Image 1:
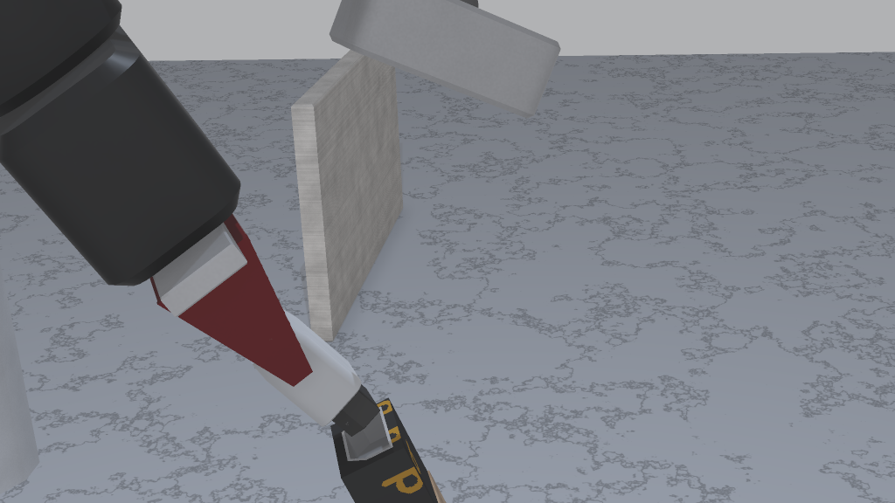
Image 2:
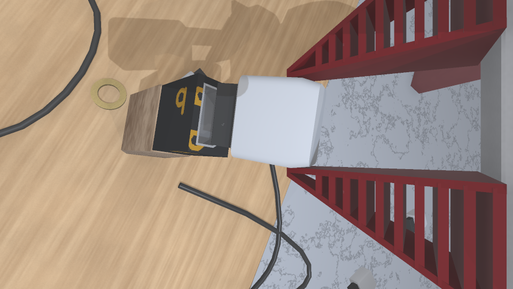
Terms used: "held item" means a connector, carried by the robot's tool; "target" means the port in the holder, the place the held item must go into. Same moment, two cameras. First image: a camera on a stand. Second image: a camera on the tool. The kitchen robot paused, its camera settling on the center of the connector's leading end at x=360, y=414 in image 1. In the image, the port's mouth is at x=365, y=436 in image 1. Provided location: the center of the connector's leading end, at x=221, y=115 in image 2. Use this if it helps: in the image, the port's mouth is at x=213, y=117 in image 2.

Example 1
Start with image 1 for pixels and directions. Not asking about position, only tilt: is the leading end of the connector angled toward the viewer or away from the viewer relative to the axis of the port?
toward
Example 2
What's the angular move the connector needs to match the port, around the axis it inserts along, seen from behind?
9 degrees clockwise
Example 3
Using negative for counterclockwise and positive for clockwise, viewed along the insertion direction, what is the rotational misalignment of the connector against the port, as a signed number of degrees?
-9°
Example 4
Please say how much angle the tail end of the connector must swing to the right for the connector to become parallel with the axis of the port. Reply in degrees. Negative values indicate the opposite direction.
20
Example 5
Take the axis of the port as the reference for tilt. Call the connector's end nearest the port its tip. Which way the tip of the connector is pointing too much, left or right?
It points too much to the right.
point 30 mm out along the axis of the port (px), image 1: x=321, y=355
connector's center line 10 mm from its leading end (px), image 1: x=335, y=393
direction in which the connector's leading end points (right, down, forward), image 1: [0.70, 0.65, 0.29]
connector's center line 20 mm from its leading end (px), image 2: x=270, y=120
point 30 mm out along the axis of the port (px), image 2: x=270, y=110
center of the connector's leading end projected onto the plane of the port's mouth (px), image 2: x=210, y=116
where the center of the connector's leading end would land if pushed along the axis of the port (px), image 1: x=371, y=433
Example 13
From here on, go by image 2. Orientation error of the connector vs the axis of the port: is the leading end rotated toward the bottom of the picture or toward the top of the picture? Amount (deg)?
up, 12°
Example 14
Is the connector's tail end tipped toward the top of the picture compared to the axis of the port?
no
